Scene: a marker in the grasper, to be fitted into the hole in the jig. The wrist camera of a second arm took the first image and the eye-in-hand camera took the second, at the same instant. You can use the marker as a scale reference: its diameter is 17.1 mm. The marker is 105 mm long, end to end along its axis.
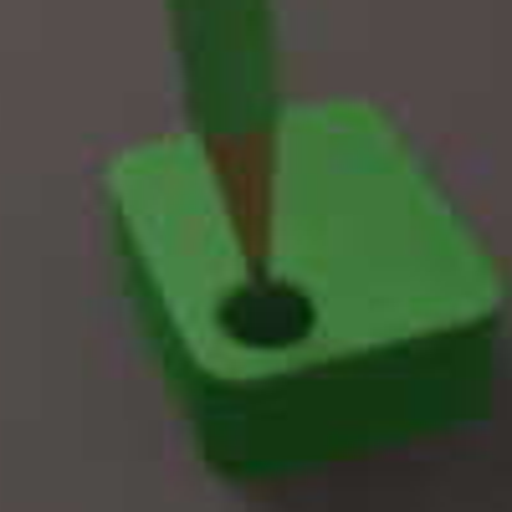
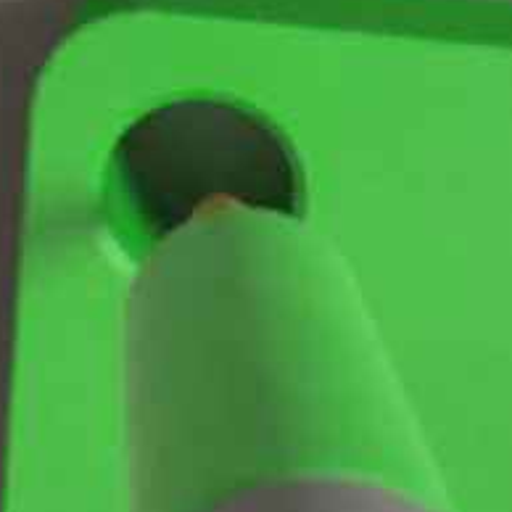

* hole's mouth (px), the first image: (268, 312)
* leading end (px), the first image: (263, 299)
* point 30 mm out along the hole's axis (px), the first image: (263, 180)
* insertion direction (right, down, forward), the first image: [-0.03, 0.68, 0.73]
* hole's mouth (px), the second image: (197, 197)
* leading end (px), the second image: (214, 199)
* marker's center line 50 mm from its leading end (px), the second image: (251, 362)
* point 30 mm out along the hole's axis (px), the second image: (177, 300)
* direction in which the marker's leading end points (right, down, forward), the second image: [-0.14, -0.20, 0.97]
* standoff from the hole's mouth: 1.8 mm
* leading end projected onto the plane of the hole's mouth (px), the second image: (215, 194)
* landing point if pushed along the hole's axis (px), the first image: (263, 307)

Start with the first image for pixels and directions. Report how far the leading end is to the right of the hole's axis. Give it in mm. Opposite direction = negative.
-0.9

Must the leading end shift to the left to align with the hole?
no

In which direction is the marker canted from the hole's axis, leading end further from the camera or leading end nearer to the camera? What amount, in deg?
nearer, 4°

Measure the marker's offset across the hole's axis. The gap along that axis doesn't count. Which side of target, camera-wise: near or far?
Far.

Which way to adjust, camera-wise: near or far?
Near.

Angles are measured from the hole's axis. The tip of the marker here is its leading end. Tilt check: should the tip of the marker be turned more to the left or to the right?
left
